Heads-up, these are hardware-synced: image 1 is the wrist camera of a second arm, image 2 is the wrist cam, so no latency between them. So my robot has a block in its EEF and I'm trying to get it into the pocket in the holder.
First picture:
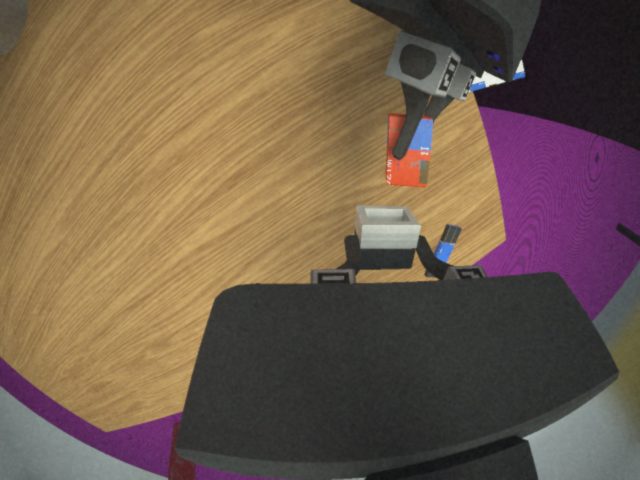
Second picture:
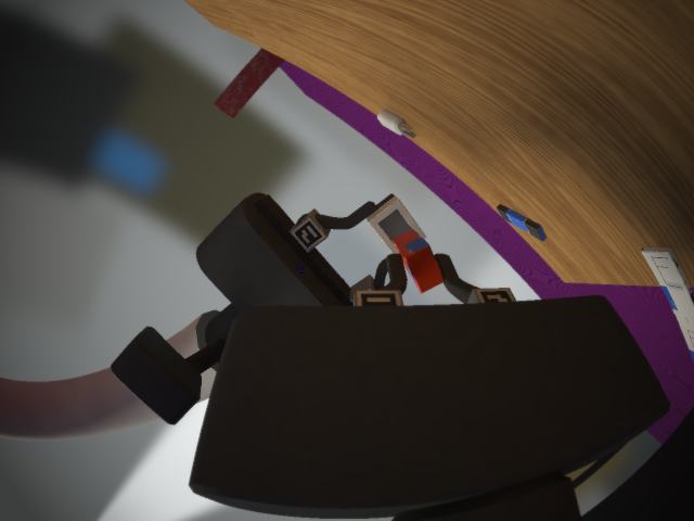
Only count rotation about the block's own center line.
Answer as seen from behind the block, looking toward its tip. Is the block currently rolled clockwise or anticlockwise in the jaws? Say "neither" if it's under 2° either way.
Anticlockwise
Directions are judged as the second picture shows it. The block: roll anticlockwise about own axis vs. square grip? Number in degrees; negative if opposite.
28
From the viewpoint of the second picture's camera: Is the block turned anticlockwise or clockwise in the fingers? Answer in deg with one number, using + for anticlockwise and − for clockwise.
28
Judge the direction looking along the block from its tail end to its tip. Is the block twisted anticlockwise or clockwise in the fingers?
Anticlockwise
